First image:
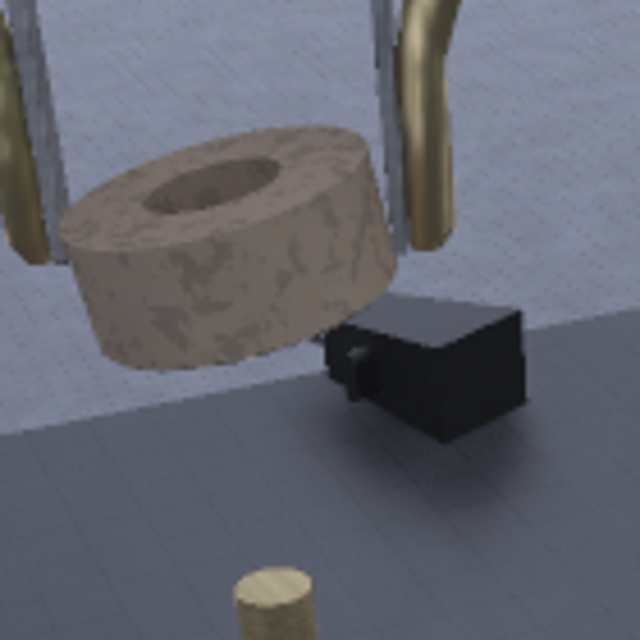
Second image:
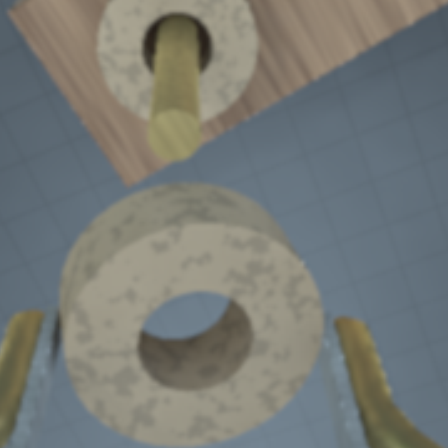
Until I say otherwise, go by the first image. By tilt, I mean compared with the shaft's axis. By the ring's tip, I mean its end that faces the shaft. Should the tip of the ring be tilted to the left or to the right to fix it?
The tip should be tilted to the left.

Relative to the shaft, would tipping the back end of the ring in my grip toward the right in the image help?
Yes

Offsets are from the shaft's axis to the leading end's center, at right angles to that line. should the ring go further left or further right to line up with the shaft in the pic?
further left

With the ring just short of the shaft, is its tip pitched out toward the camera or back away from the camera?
Out toward the camera

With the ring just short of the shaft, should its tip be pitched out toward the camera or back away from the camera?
Back away from the camera

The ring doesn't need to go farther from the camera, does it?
No, it doesn't.

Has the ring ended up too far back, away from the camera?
Yes
